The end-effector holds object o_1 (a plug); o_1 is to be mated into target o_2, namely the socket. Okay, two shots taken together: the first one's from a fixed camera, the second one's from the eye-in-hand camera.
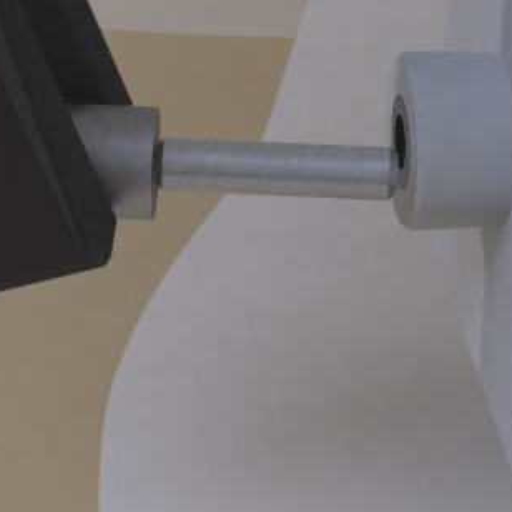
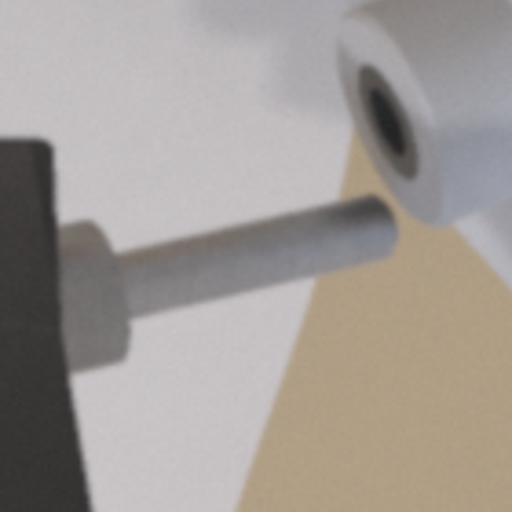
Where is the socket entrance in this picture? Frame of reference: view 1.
(400,141)
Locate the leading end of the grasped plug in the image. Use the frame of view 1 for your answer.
(397,174)
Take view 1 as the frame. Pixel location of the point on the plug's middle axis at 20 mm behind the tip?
(129,162)
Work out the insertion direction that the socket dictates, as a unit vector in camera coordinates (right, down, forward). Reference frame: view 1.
[1.00, -0.05, 0.07]
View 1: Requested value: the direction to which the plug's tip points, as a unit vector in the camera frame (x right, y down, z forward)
[0.99, 0.05, -0.11]
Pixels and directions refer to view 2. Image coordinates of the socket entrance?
(388,121)
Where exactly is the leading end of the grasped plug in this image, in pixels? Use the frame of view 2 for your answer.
(387,224)
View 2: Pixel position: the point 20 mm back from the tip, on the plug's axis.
(69,299)
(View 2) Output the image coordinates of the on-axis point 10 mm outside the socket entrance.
(232,188)
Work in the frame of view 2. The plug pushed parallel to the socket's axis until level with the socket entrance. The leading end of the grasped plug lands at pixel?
(410,214)
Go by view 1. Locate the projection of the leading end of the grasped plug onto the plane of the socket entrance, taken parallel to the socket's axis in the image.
(416,173)
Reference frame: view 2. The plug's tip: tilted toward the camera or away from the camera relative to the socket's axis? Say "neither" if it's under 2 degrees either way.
Away
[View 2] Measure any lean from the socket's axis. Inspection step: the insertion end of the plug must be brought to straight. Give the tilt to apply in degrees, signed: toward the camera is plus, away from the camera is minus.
7°
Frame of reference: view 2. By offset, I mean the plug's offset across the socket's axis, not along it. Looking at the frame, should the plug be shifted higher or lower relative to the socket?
Higher
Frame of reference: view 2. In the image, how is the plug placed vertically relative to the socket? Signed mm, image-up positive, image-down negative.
-5.5 mm
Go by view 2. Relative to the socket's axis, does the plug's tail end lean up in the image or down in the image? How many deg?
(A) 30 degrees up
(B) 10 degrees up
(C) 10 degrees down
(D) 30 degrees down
B
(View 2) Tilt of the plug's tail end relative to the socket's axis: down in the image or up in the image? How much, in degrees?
Up, 10 degrees
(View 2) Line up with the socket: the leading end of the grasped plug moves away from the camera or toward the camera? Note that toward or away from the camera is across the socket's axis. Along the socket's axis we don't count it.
Toward
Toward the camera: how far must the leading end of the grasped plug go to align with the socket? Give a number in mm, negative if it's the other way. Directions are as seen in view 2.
3.3
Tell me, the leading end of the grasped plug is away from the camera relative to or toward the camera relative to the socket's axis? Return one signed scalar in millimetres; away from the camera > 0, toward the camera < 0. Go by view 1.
-5.9
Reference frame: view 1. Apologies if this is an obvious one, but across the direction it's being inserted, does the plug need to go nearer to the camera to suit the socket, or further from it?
further
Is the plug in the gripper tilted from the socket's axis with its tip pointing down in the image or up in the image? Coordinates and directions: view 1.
Down
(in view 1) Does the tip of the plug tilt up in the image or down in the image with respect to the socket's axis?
Down
